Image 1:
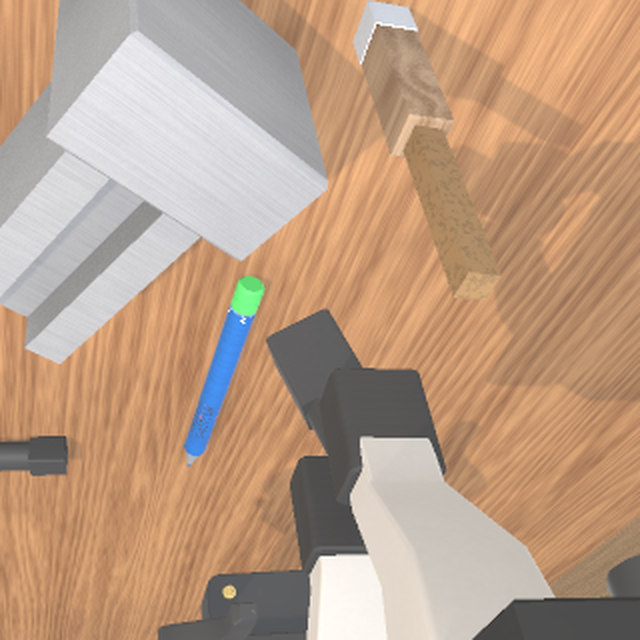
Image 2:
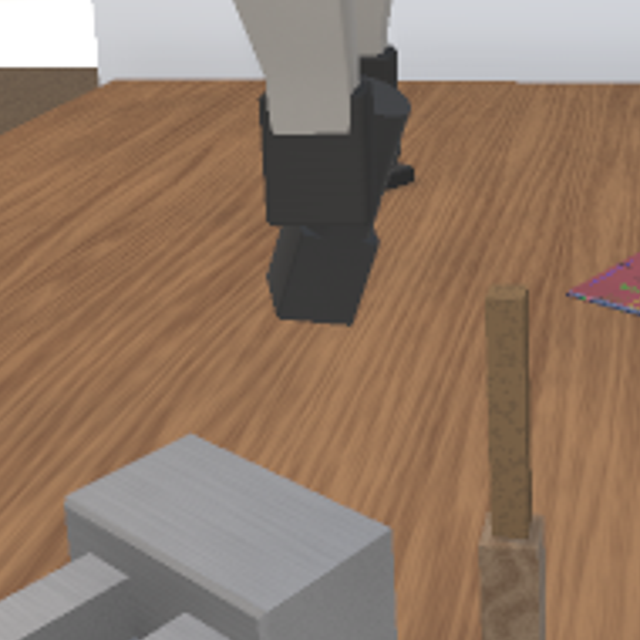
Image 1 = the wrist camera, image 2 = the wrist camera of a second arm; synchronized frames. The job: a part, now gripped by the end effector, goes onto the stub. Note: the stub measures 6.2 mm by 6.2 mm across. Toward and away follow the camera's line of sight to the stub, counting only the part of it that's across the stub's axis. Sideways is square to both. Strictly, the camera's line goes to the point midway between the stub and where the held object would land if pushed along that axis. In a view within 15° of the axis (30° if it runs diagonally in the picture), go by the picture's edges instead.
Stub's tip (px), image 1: (477, 286)
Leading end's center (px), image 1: (300, 337)
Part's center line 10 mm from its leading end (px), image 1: (325, 381)
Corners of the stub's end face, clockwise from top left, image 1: (469, 272), (501, 275), (484, 300), (453, 297)
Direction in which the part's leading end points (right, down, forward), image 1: [-0.38, -0.81, 0.44]
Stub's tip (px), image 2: (506, 291)
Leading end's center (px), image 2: (308, 301)
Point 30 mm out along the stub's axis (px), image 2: (502, 112)
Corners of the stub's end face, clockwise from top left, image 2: (490, 283), (527, 285), (523, 299), (484, 298)
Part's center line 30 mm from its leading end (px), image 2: (362, 128)
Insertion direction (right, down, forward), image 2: [0.02, 0.98, 0.21]
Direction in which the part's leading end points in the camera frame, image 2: [-0.31, 0.90, 0.30]
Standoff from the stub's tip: 3 mm
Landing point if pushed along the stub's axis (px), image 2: (309, 319)
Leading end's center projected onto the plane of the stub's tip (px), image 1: (298, 324)

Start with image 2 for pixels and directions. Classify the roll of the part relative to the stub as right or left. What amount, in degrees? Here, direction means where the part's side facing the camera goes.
Right, 28 degrees

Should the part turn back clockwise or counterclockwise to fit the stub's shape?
clockwise

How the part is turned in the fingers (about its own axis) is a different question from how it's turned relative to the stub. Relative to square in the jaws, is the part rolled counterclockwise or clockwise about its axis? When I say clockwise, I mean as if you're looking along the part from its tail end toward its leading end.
Counterclockwise

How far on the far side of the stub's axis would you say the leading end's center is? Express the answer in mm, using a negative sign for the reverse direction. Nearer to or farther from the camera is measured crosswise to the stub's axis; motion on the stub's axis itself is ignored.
-7

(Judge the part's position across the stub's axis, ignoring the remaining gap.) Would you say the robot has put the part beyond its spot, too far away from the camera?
No

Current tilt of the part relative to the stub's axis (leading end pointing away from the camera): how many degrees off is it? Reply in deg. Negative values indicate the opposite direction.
8

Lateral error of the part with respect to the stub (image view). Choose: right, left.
Left

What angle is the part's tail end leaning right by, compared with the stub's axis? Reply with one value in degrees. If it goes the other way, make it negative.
19
